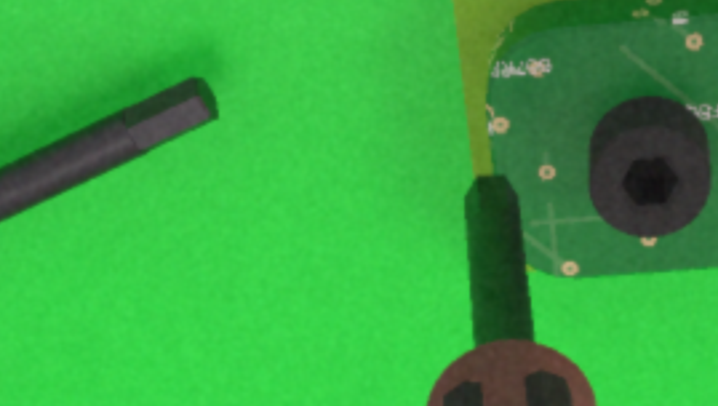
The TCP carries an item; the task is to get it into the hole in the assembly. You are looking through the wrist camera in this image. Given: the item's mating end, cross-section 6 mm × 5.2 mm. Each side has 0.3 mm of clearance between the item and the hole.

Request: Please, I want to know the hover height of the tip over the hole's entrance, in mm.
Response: 10.3
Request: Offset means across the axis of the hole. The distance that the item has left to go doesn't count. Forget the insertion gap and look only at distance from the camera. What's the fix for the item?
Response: Move it away from the camera.
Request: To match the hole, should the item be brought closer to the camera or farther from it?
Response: Farther
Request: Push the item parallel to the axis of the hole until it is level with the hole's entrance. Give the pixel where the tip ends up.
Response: x=494, y=152
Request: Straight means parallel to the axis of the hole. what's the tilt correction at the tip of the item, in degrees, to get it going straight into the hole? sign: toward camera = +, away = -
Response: +5°
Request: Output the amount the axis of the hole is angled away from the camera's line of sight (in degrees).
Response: 27
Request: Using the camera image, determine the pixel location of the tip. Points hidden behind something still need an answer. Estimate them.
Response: x=490, y=195
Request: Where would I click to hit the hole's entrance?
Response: x=649, y=184
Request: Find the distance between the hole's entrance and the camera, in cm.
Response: 25.8 cm
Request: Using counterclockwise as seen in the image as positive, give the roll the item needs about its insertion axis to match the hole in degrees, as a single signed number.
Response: 5
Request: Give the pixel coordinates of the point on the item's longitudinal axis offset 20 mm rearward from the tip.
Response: x=498, y=273
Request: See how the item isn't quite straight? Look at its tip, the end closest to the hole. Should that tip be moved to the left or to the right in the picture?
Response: Right
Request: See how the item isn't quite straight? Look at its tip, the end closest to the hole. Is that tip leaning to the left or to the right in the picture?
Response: Left
